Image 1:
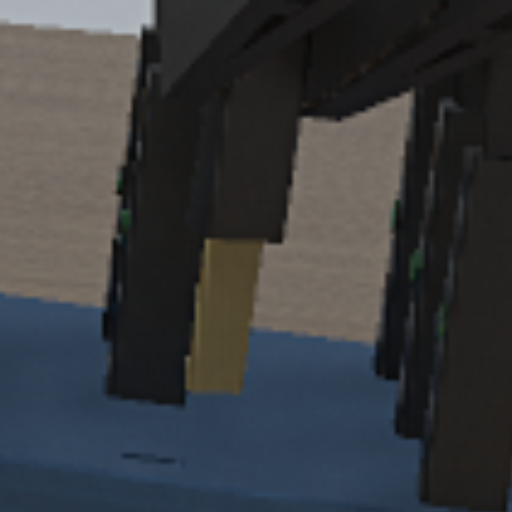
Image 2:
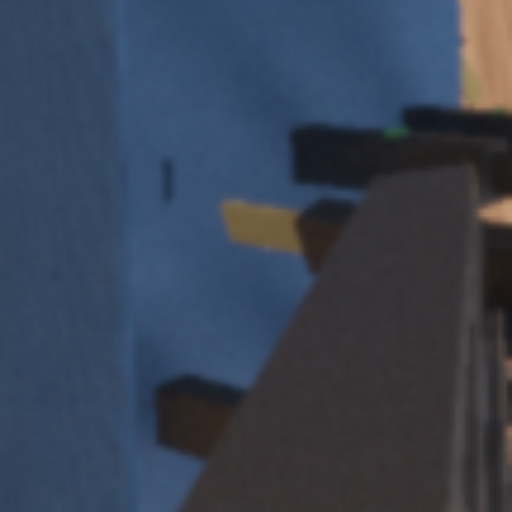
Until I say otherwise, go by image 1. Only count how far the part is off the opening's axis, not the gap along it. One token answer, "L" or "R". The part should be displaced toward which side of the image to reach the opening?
L
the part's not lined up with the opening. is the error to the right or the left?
to the right
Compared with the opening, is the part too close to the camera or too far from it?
Too far
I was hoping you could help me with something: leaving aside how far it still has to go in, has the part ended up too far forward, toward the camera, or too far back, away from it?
back
